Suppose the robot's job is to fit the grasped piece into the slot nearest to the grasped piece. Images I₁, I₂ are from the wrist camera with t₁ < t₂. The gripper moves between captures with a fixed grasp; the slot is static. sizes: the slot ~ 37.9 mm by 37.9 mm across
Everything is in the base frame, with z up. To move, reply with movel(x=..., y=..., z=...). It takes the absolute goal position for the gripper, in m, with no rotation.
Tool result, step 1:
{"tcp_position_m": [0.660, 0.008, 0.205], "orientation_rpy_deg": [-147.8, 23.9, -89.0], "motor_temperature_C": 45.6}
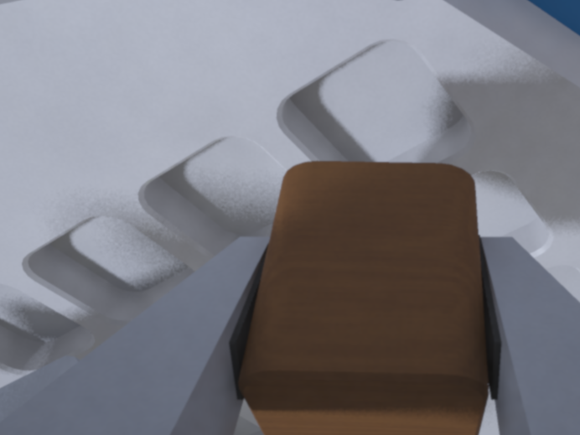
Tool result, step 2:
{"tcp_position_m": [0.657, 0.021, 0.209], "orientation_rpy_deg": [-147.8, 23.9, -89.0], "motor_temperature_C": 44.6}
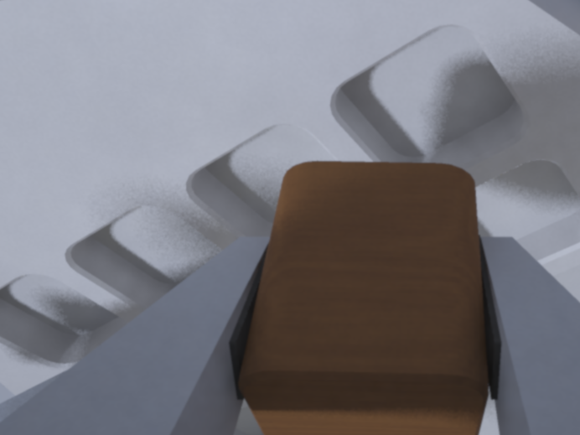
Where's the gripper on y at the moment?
0.021 m
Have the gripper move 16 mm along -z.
movel(x=0.657, y=0.021, z=0.193)
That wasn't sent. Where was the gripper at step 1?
[0.660, 0.008, 0.205]
